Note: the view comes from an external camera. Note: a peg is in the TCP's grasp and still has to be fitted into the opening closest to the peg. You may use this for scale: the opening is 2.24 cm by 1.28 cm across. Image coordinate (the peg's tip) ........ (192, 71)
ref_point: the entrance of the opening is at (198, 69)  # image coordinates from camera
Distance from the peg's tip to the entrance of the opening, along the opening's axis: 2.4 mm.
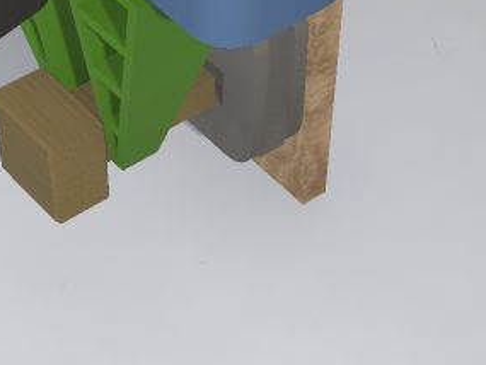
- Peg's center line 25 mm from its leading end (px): (123, 108)
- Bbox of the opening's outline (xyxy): [175, 31, 223, 106]
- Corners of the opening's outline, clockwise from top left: (175, 31), (223, 72), (222, 106), (175, 65)
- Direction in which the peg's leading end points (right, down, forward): [0.76, -0.50, 0.41]
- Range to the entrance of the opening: 43.9 cm
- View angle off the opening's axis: 62°
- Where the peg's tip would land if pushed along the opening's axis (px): (199, 68)
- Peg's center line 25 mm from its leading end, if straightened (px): (123, 108)
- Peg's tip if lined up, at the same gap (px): (192, 72)
